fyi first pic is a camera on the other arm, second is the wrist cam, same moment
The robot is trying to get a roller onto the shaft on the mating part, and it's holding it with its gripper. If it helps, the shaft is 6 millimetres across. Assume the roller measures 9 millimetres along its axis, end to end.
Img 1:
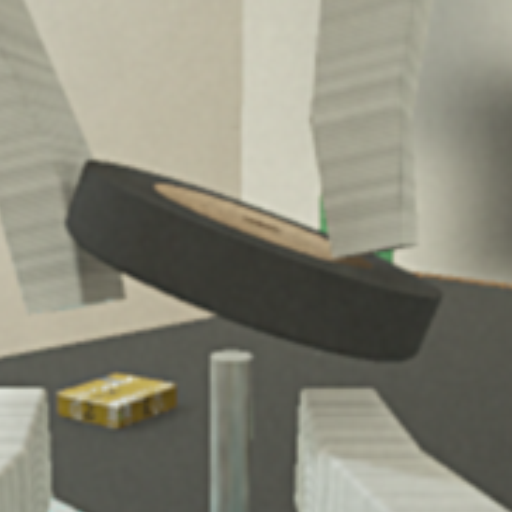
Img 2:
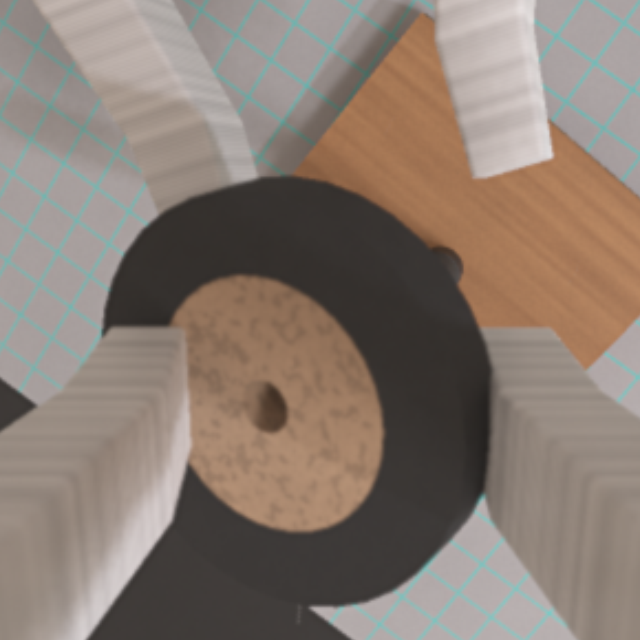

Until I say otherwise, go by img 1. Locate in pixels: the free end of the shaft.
(231, 356)
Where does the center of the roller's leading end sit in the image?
(239, 288)
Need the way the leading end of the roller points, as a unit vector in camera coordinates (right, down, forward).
[-0.34, 0.91, 0.25]
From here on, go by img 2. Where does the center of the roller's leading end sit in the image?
(308, 380)
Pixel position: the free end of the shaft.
(350, 406)
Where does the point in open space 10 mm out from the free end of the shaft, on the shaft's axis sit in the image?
(334, 431)
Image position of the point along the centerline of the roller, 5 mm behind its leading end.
(285, 394)
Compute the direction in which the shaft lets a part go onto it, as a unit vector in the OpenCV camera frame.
[0.22, -0.22, 0.95]
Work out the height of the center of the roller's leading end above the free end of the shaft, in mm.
11.3 mm
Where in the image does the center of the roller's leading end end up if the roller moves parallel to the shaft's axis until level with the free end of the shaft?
(329, 356)
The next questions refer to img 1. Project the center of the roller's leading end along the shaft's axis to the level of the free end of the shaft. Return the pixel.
(239, 368)
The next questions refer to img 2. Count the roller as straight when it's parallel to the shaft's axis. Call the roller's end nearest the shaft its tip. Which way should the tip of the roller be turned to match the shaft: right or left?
Left
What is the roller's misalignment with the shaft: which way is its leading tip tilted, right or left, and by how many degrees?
Right, 20 degrees
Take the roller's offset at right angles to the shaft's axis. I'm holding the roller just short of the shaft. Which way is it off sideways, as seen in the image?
Left.
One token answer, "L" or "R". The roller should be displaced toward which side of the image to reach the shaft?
R
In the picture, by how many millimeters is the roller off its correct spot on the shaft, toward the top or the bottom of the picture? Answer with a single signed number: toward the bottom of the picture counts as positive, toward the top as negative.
-6.7 mm
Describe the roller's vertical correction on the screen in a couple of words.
Move it down
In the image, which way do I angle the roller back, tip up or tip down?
Tip down
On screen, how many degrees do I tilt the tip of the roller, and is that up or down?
5°, down
